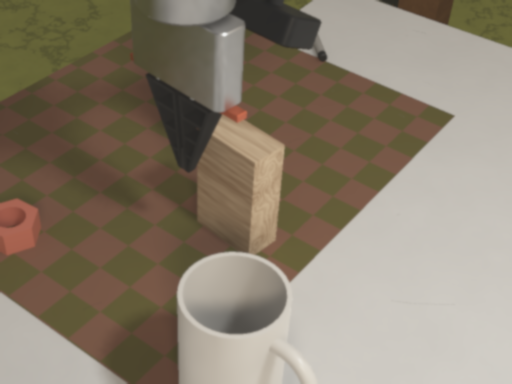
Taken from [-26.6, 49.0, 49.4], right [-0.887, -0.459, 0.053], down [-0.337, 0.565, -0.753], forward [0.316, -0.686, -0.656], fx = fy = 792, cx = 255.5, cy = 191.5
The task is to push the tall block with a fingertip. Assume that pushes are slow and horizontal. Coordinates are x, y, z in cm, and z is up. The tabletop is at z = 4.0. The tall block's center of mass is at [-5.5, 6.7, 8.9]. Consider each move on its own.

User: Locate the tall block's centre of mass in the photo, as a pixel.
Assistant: [238, 185]

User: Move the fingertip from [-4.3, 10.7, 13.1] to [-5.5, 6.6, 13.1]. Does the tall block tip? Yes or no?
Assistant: Yes

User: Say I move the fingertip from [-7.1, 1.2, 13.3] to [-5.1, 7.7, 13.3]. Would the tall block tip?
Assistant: Yes
